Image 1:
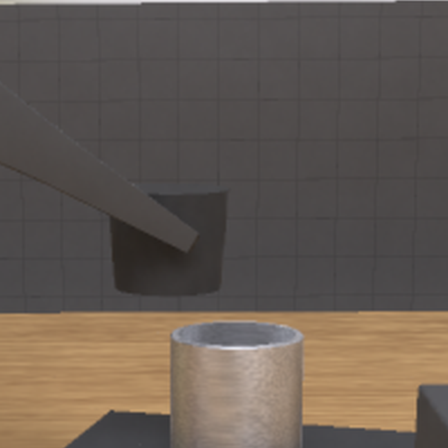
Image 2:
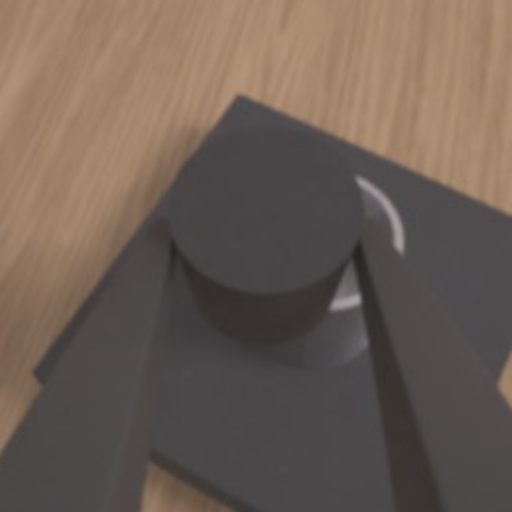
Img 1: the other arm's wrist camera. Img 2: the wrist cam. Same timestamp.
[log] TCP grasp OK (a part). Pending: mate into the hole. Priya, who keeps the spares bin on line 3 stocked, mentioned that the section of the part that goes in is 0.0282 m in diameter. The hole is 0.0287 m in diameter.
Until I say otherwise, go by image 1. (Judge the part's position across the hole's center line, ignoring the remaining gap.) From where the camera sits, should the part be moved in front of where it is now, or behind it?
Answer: in front
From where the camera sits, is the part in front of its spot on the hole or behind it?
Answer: behind
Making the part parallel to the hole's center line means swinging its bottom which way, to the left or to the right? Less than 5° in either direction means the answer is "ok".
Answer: ok
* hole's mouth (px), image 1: x=236, y=333
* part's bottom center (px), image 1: x=167, y=287
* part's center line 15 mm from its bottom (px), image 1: x=167, y=227
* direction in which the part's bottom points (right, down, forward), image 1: [0.00, 0.98, 0.18]
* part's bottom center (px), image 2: x=263, y=277
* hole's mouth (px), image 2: x=324, y=235
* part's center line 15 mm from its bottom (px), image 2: x=265, y=235
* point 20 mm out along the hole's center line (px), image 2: x=333, y=179
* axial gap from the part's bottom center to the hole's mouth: 10 mm
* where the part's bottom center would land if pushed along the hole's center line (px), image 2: x=262, y=300
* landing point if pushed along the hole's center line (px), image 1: x=167, y=327
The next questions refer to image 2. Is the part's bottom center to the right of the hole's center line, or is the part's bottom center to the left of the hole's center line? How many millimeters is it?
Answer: 10 mm left
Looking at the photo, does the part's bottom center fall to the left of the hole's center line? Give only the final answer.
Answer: yes
